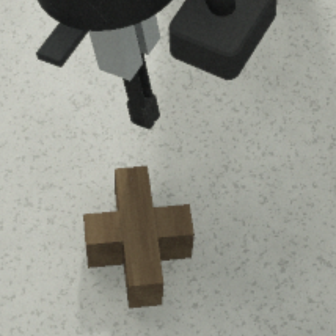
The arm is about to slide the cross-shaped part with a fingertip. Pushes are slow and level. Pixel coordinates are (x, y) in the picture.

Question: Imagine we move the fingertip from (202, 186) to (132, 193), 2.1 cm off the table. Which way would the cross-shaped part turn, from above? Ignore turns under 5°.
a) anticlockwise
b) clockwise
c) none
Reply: a
